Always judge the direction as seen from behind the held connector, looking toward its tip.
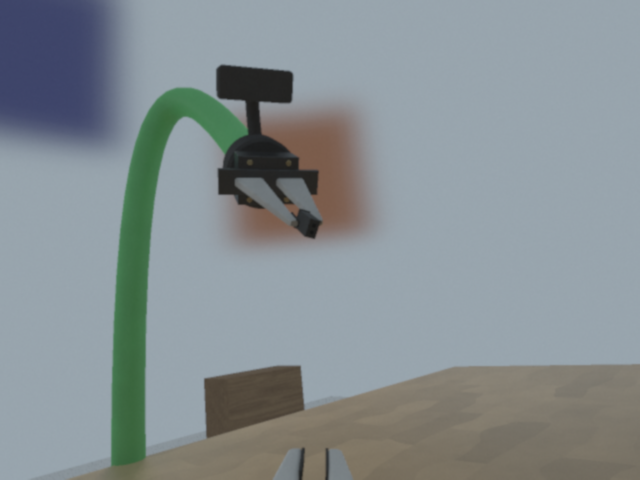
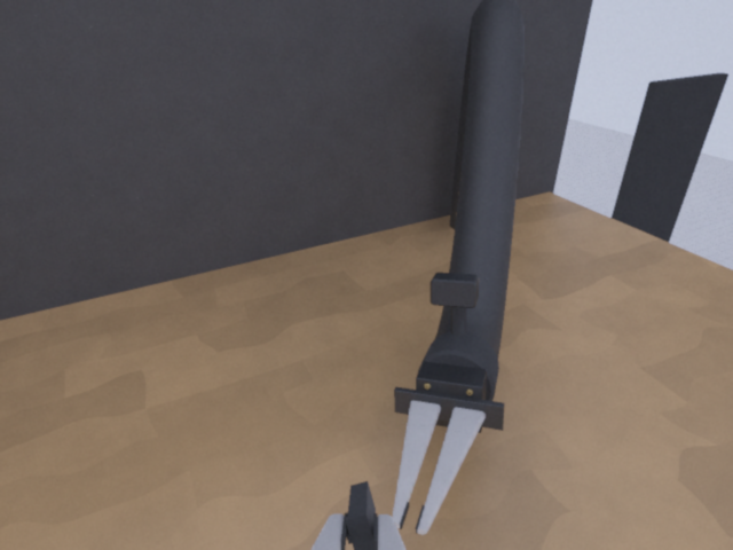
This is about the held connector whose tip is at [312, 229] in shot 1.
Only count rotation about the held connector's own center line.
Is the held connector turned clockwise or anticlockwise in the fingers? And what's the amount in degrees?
Anticlockwise, 16°
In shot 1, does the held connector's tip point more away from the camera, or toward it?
Toward
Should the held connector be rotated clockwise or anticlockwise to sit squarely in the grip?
Clockwise
